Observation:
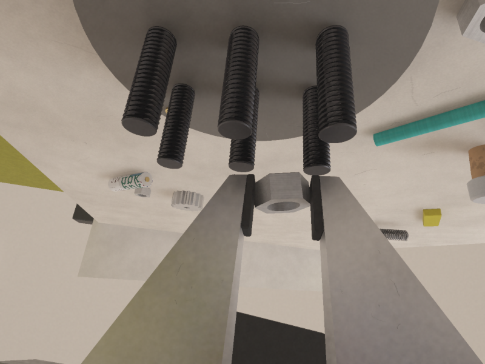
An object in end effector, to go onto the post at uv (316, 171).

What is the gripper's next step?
Tilt the object's rear end 7 degrees left, pivoting on its leading end. Move the object 12.2 mm right and 8.0 mm away from the camera. Then guide it straight on.
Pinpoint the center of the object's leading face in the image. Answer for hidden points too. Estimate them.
[280, 182]
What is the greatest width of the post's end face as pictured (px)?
28
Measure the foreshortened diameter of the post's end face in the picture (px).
10
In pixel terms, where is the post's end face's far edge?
[316, 176]
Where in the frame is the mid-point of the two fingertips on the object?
[282, 179]
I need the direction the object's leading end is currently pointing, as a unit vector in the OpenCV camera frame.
[-0.04, -0.93, 0.38]
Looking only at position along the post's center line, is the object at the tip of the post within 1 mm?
no
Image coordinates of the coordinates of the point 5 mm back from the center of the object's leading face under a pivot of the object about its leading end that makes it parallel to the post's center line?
[280, 196]
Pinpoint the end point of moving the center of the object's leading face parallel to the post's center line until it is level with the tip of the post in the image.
[281, 162]
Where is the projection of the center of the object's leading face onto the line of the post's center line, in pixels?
[317, 190]
